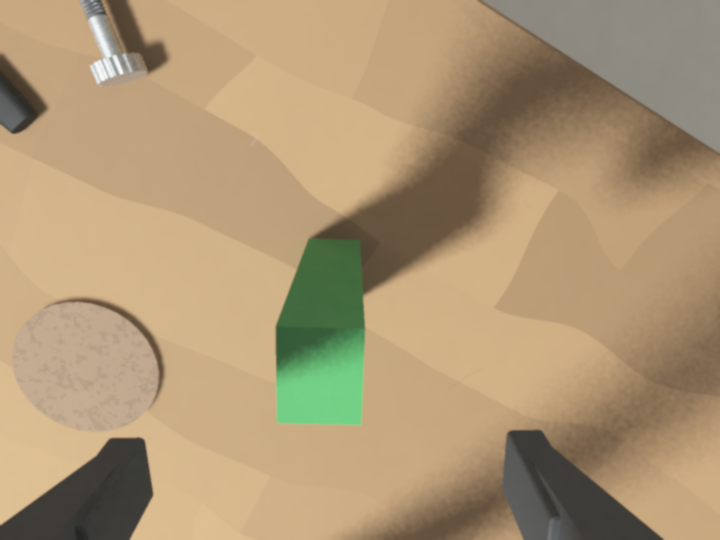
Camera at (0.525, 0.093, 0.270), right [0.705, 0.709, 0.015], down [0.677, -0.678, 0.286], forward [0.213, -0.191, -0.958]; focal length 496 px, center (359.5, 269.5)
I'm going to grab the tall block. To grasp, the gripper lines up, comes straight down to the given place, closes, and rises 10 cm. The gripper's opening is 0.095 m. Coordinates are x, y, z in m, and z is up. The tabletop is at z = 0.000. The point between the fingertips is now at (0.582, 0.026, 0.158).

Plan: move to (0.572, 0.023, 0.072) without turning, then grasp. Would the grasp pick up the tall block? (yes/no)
yes

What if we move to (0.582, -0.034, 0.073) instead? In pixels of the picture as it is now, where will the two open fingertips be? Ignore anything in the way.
(140, 421) and (349, 417)

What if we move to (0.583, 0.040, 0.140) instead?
(203, 400) and (522, 394)

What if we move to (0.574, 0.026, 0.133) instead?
(158, 398) and (463, 393)

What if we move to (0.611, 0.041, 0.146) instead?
(275, 467) and (592, 461)

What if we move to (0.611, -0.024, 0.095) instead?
(187, 479) and (413, 475)
